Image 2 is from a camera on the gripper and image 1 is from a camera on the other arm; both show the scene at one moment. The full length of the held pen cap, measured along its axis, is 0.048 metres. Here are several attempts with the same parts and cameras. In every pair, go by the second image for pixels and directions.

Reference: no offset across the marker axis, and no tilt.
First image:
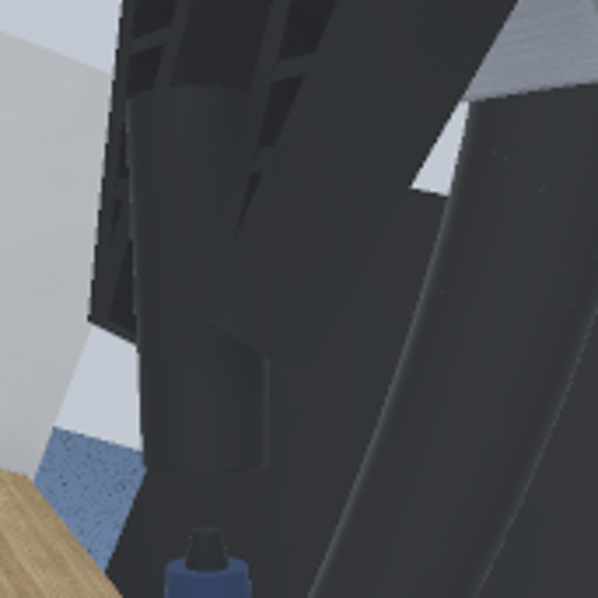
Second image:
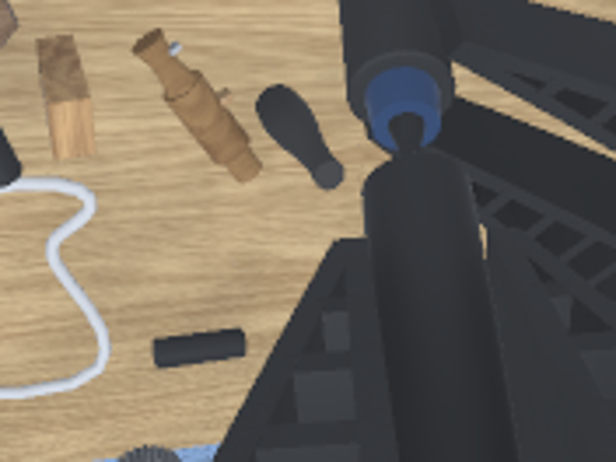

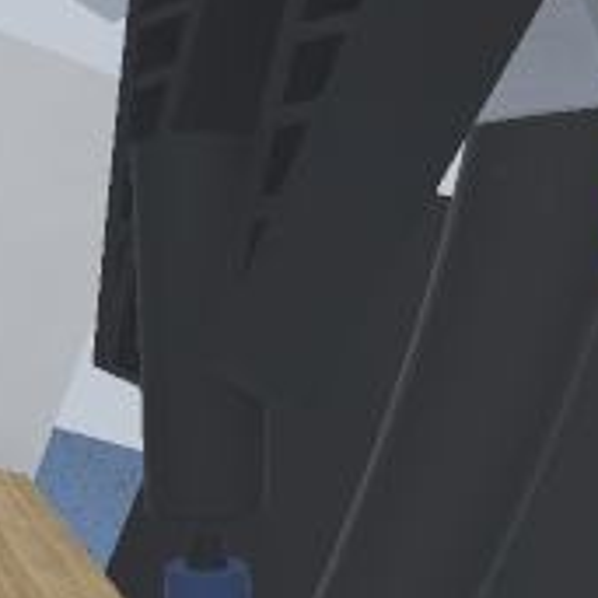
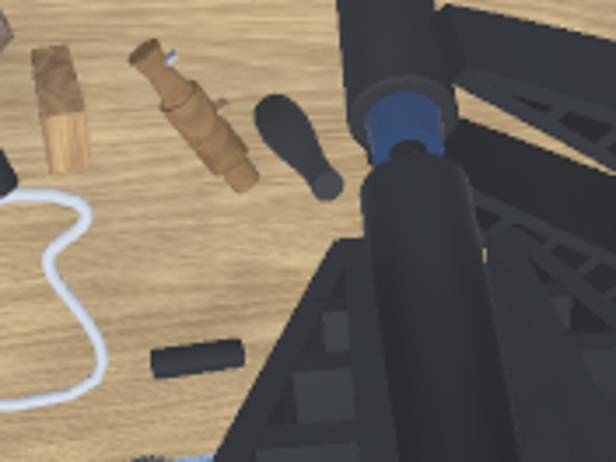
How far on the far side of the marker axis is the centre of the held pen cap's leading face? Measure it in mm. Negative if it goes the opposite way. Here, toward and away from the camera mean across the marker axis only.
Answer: -0.2

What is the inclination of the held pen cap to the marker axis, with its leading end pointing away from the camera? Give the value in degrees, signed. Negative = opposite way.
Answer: 0

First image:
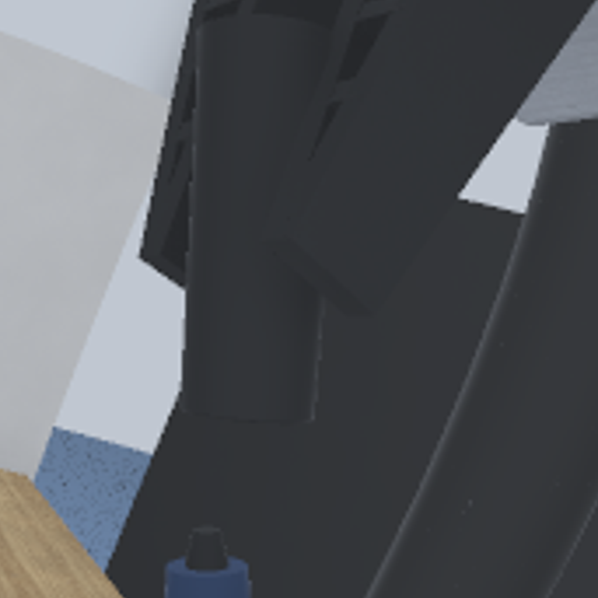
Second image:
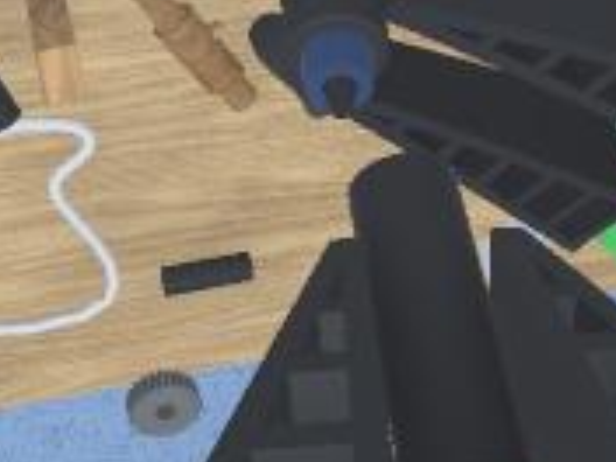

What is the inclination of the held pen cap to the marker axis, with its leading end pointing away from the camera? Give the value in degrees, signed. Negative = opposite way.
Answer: 3

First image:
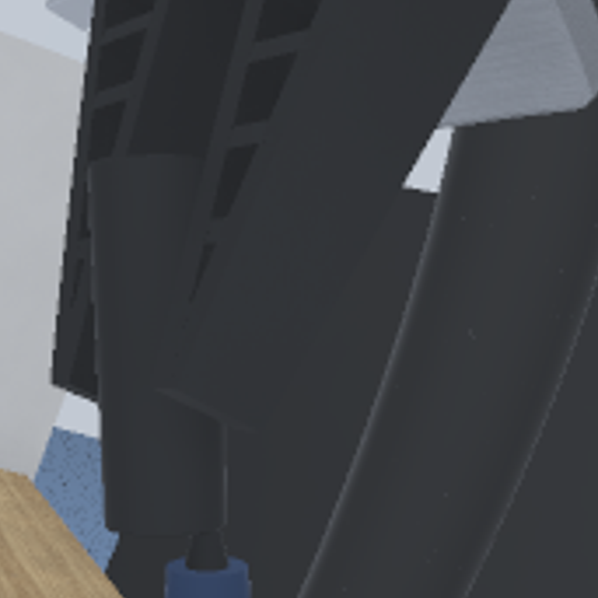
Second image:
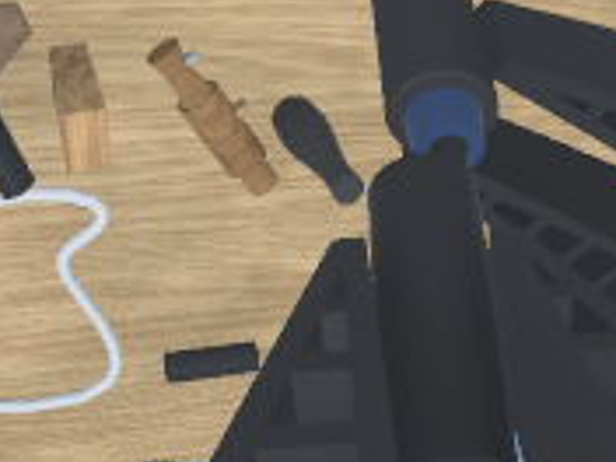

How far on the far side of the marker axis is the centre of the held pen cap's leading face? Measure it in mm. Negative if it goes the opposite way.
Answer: 2.5

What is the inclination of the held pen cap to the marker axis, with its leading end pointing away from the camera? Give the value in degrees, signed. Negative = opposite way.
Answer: 1

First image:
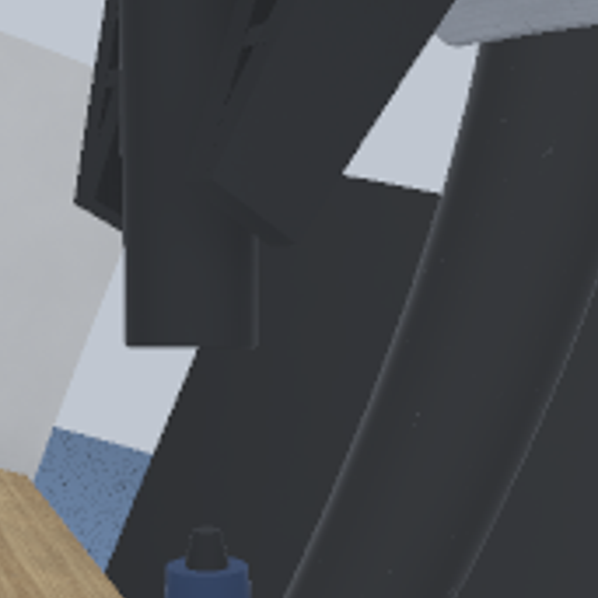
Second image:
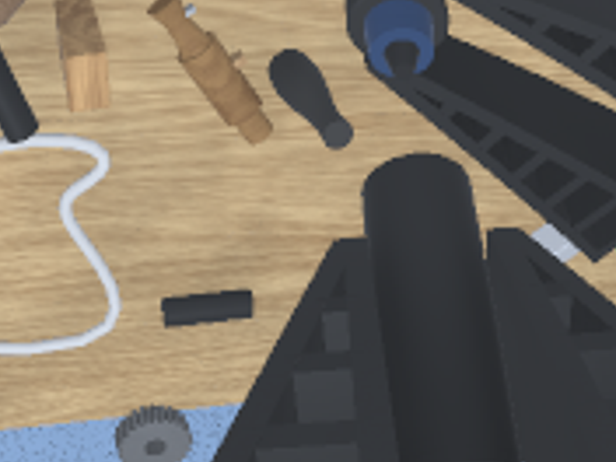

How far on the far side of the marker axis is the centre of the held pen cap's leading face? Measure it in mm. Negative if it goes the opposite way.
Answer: 1.9

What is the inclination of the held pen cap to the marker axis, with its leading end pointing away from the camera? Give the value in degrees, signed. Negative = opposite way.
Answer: 1

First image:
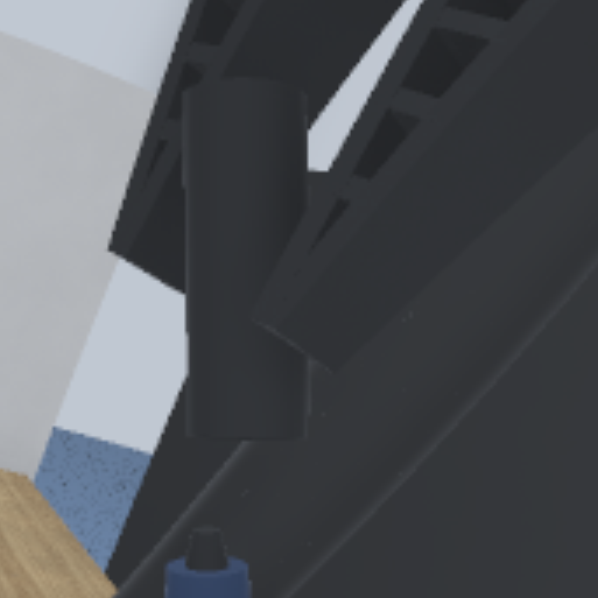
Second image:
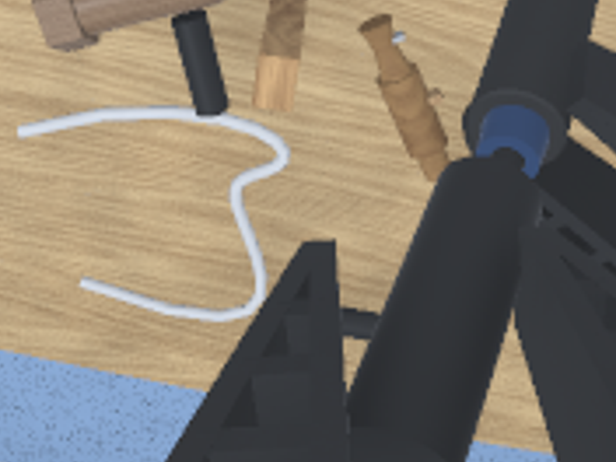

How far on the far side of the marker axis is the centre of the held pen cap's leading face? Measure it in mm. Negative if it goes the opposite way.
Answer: -8.1

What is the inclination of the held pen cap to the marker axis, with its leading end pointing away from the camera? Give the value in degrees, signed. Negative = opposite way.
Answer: 3
